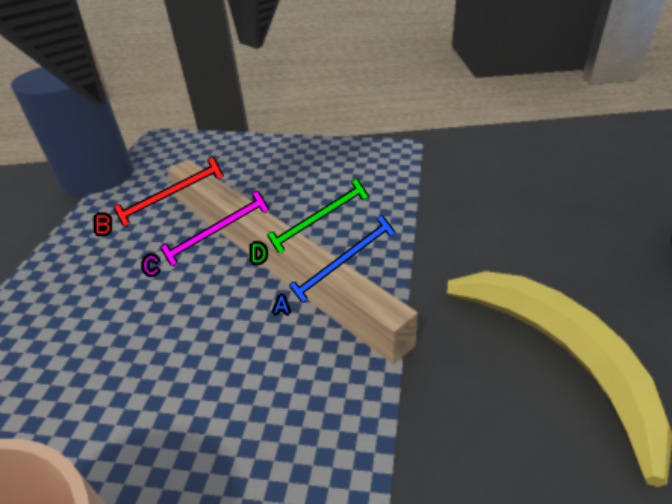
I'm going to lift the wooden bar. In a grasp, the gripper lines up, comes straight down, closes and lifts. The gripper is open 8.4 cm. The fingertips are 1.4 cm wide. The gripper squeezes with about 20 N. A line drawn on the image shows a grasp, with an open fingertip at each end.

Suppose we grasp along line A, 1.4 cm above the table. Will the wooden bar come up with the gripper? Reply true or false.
true
